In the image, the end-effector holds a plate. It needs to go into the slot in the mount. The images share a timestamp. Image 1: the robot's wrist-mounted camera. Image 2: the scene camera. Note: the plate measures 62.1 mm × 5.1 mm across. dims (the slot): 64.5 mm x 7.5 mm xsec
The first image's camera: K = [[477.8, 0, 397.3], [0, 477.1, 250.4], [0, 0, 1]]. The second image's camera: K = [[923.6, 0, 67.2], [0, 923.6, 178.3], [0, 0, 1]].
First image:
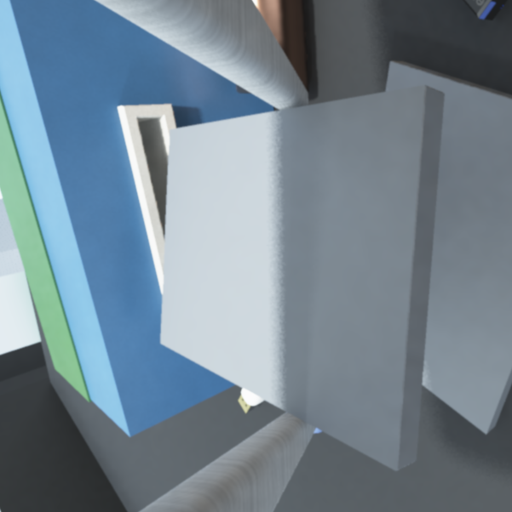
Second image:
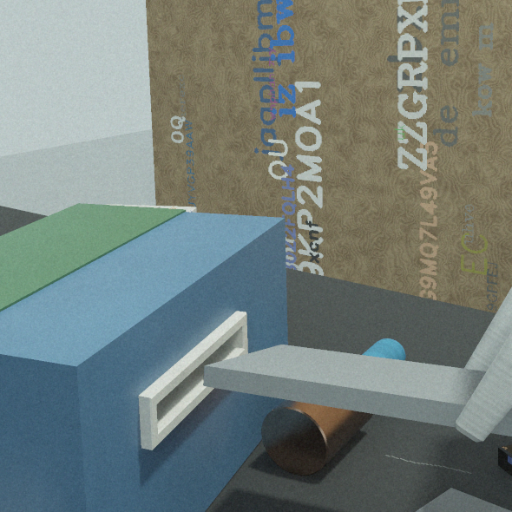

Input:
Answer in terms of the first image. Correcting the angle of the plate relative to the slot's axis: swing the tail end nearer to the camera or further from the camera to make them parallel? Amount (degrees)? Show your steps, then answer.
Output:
If it were straight, the plate would be seen about 23° from end-on
It's seen about 23° from end-on
Its tail end leans 23 - 23 = 0°
So: 0°
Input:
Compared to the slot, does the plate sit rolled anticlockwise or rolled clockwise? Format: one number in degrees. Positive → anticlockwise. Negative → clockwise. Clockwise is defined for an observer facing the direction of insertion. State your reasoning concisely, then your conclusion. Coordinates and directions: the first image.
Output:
Across its tip, its midline runs from (169,342) to (178,131)
Matched to the slot, that would run from (195,335) to (149,129)
So it's rolled about 15° clockwise
So: -15
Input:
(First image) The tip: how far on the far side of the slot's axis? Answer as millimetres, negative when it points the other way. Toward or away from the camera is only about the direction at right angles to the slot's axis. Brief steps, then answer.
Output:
The first image: tip at (173,238), slot at (173,220)
The second image: tip at (245,362), slot at (205,374)
Let g be the gap along the axis, d the offset away from the first image's camera, and s the offset downward in the first image
s ≈ 5.3 mm
In the first image it looks 0.5 mm out along the axis: 0.39 g + 0.92 d - 0.04 s = 0.5
In the second image it looks 10.8 mm out along the axis: 0.93 g + 0.02 d - 0.37 s = 10.8
Solving: g = 13.8 mm, d = -5.1 mm
So: -5.1
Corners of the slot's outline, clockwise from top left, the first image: (137,117), (163,116), (204,310), (183,317)
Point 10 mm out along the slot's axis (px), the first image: (187,222)
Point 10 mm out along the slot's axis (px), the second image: (237,379)
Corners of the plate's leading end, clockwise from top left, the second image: (204,365), (281,344), (280,360), (202,385)
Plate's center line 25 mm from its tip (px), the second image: (335,376)
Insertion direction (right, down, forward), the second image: [-0.86, -0.04, 0.51]
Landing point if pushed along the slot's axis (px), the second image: (200,356)
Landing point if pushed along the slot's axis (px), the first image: (154,234)
